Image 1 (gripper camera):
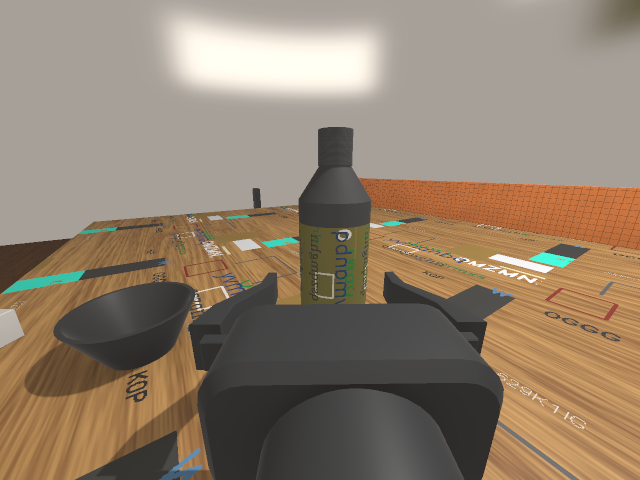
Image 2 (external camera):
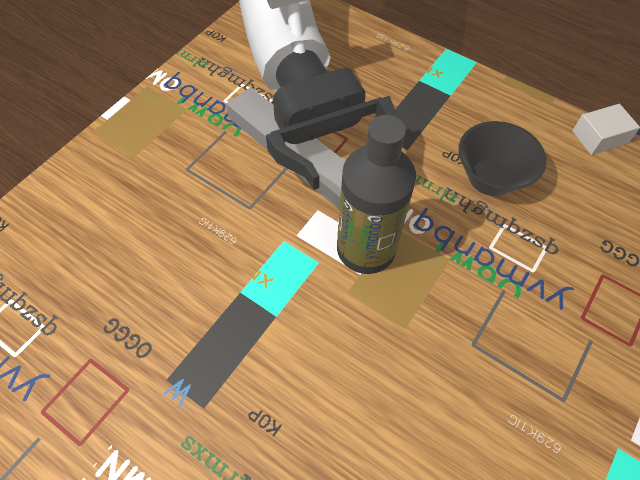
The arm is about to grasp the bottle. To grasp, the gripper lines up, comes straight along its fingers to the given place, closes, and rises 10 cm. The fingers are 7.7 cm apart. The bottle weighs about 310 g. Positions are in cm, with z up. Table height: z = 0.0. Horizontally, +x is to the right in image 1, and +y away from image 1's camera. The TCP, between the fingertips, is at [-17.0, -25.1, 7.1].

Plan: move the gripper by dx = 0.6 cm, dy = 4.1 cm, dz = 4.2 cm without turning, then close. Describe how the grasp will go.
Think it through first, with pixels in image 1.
Open fingertips: [290, 216] and [381, 216]
Their height above the table: 11.3 cm
Way in: clear.
The fingers overlap it by 2.3 cm from their tips.
Width at the pads: 5.9 cm
Once gripped, the pads press on it about 15° from head-on.
Weight: about 310 g
Center of mass: [333, 256]
The pads can hold that.
Answer: It's held firmly, and lifts cleanly.

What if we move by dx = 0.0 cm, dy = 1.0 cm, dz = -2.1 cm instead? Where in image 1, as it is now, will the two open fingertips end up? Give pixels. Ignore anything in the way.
[281, 303] and [378, 302]

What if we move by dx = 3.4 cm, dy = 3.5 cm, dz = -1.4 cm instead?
[323, 280] and [411, 279]

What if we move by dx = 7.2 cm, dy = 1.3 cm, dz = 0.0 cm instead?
[373, 276] and [471, 276]

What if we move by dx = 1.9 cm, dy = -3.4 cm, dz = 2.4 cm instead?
[298, 272] and [435, 271]

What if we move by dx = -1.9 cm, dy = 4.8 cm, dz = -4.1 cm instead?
[268, 301] and [348, 300]

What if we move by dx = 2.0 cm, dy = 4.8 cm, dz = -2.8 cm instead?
[309, 288] and [390, 288]

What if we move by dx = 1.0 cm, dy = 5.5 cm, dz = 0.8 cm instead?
[297, 249] and [379, 249]

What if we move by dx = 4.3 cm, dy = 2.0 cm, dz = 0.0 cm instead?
[335, 273] and [430, 272]
